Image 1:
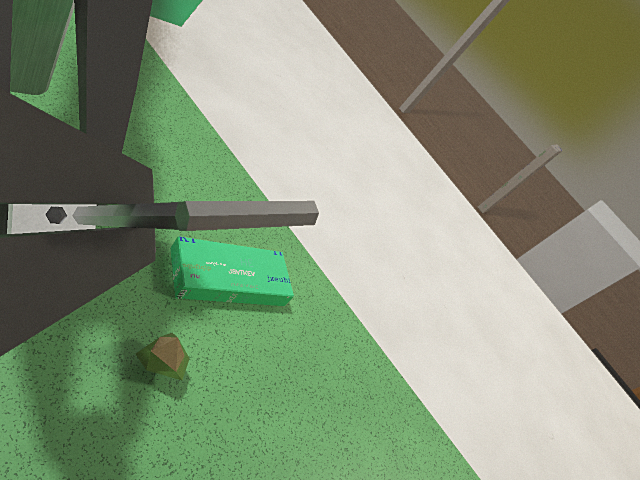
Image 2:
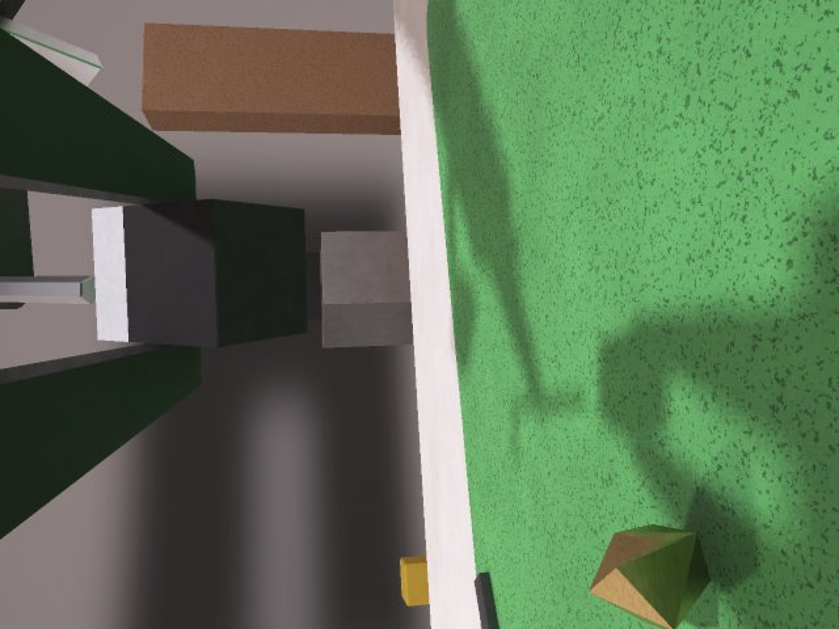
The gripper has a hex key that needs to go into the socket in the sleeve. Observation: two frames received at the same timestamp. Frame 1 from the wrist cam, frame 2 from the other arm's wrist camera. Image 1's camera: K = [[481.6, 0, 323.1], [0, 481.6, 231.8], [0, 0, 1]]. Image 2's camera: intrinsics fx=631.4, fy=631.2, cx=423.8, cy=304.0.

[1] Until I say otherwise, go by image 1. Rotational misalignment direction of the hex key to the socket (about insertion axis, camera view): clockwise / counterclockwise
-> counterclockwise
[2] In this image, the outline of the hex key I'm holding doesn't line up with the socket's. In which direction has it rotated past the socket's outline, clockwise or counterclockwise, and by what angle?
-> Counterclockwise, 5°.
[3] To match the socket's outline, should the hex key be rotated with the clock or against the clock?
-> with
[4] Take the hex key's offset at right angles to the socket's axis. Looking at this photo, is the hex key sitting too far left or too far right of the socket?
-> It's sitting too far right.
